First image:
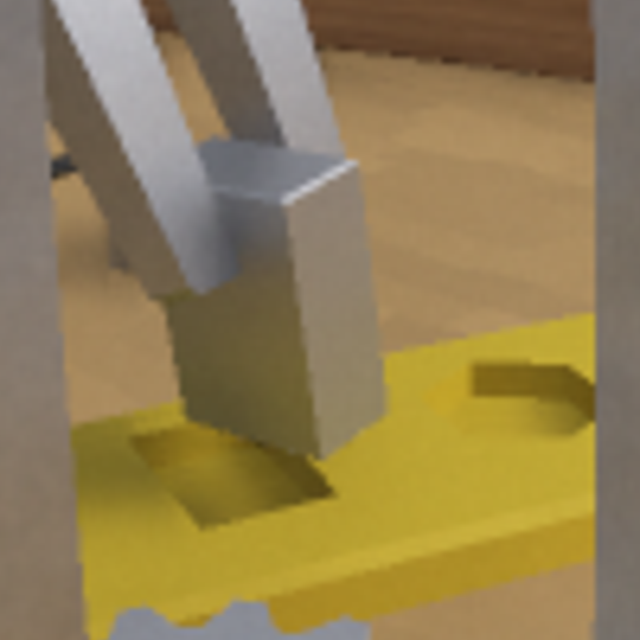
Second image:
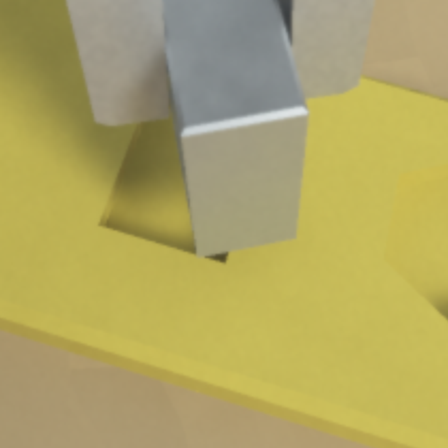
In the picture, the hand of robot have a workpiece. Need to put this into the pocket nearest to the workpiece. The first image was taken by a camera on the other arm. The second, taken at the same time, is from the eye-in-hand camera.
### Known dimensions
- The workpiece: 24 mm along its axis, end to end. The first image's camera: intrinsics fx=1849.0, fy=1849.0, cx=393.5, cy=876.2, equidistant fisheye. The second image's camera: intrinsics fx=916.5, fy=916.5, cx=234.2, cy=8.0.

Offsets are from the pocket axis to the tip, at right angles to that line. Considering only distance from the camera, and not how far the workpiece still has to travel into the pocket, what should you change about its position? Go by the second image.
Move it farther from the camera
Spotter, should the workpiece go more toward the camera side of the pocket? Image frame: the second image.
No
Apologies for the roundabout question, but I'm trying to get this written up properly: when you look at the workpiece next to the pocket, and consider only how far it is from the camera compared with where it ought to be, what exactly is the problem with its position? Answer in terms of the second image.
It's too close to the camera
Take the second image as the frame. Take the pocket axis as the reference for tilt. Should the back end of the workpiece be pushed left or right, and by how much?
Right, 6°
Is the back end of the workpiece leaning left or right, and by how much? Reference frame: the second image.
Left, 6°
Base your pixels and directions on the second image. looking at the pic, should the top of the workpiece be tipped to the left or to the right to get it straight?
right
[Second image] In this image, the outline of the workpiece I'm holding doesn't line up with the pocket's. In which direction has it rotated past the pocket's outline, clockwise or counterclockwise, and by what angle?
Counterclockwise, 27°.
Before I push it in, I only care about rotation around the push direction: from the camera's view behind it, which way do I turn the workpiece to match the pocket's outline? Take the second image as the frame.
Clockwise
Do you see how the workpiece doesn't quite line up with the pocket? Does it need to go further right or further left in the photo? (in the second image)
It needs to go further left.
